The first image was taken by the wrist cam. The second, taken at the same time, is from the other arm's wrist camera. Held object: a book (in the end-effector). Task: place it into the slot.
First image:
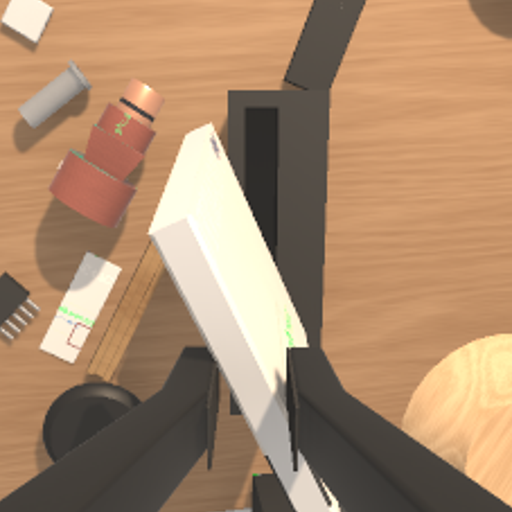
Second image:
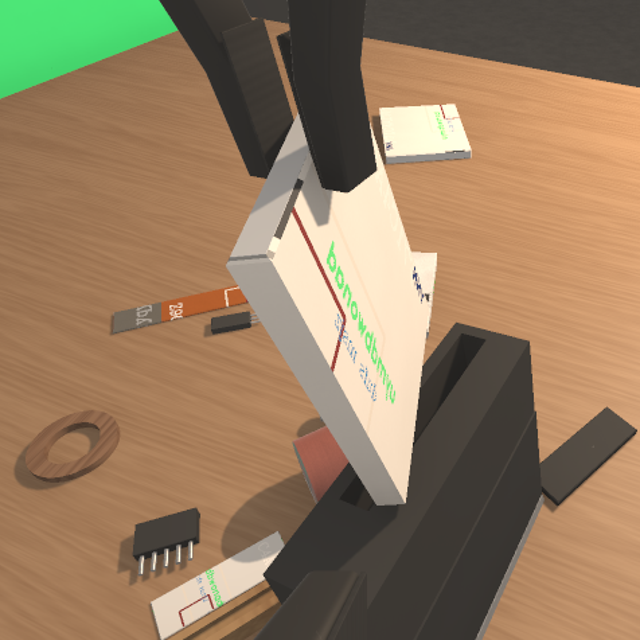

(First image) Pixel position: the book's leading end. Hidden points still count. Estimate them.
[249, 239]

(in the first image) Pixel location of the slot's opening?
[260, 232]

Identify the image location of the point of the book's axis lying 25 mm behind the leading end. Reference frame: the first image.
[250, 264]

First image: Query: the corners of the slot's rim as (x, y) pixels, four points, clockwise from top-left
[244, 107], [278, 107], [275, 344], [244, 344]

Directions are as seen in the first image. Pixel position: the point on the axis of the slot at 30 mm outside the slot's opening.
[261, 246]

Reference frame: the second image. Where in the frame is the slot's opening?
[421, 409]

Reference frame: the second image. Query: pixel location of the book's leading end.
[407, 396]

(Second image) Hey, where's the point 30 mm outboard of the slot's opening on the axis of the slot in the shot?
[407, 349]

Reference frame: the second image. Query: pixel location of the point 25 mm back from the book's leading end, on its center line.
[389, 353]

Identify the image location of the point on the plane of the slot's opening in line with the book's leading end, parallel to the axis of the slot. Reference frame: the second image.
[410, 409]

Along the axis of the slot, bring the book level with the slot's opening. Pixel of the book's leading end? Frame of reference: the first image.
[249, 236]

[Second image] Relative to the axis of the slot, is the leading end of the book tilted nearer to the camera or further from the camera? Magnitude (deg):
7° further

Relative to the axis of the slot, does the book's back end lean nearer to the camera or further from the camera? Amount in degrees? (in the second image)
7° nearer

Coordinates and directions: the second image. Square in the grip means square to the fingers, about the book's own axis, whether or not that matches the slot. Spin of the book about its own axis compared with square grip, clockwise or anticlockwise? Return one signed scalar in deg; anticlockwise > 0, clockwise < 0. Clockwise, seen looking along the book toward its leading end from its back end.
24

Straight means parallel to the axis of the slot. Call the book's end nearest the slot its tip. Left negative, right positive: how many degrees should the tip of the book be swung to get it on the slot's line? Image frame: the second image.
-5°

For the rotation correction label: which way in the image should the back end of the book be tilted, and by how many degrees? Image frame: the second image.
Right, 5°

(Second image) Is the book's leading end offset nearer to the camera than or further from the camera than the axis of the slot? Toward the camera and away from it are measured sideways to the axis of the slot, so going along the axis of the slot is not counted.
Further

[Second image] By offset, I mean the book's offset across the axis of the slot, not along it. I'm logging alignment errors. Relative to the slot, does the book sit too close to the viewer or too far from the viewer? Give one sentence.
It sits too far from the viewer.

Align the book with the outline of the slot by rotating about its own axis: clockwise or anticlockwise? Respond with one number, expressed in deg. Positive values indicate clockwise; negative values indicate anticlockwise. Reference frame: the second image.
24
